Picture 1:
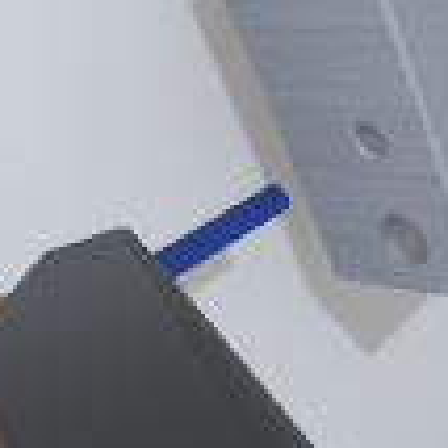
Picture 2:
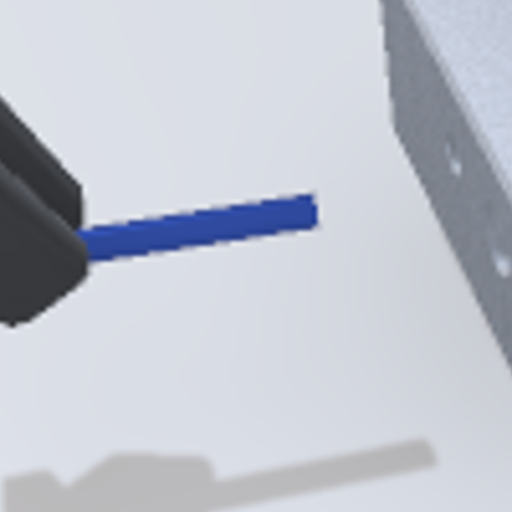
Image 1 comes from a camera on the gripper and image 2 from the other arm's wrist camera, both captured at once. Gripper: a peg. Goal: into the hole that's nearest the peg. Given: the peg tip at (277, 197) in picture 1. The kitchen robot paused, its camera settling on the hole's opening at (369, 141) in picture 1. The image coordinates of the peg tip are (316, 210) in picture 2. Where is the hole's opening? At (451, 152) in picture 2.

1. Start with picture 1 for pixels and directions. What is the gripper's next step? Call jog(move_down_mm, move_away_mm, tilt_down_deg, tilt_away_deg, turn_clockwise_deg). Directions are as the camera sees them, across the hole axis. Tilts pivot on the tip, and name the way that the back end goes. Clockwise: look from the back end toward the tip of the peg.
jog(2.1, -3.5, 6, 4, 0)
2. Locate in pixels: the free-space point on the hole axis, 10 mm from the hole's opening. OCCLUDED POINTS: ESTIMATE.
(331, 172)
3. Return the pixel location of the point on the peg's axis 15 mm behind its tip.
(206, 241)
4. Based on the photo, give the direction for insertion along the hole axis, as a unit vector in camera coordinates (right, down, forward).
[0.76, -0.57, 0.32]
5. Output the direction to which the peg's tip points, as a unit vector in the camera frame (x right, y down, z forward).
[0.79, -0.47, 0.39]
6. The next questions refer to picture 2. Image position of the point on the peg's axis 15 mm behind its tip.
(195, 229)
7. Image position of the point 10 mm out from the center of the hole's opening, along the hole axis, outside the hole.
(375, 171)
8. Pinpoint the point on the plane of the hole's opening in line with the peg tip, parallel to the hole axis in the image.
(453, 175)
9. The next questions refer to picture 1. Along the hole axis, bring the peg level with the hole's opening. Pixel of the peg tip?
(350, 139)
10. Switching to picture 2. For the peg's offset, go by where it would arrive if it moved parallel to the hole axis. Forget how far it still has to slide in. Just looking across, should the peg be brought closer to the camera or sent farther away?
closer
